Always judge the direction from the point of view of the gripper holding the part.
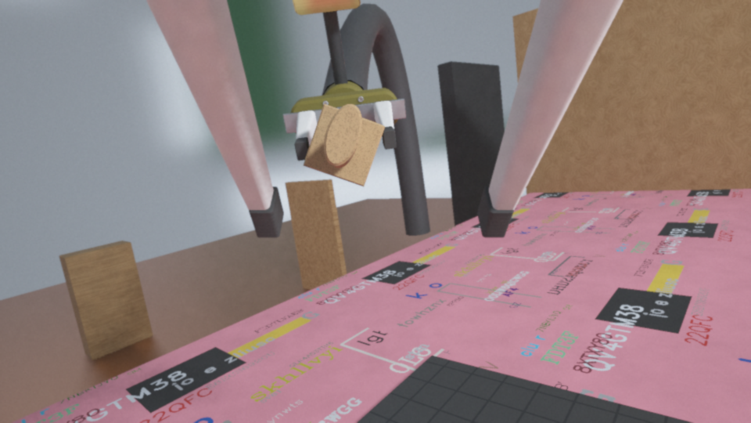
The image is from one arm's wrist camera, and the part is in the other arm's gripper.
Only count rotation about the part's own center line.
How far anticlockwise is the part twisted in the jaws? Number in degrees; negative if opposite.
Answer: 27
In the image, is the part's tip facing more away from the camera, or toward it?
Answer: Toward
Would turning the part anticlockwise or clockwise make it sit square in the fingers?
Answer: Clockwise
